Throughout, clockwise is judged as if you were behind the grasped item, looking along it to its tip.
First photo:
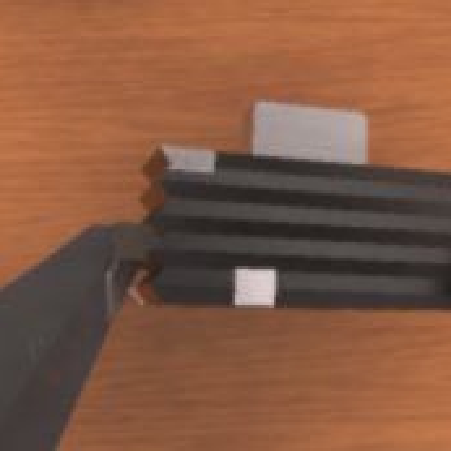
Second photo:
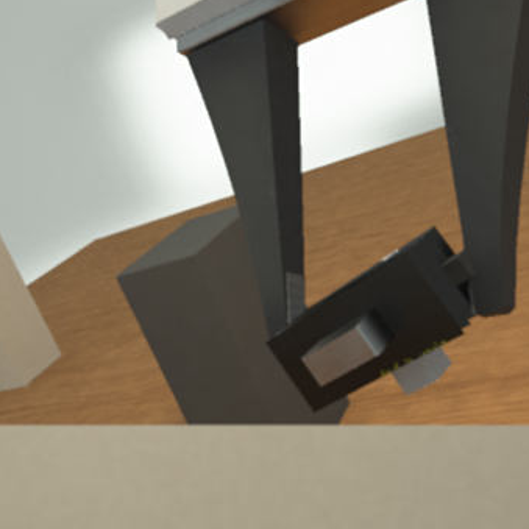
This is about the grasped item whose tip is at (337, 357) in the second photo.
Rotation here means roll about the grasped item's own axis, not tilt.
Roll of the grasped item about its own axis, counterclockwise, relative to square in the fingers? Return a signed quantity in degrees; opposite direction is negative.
-19
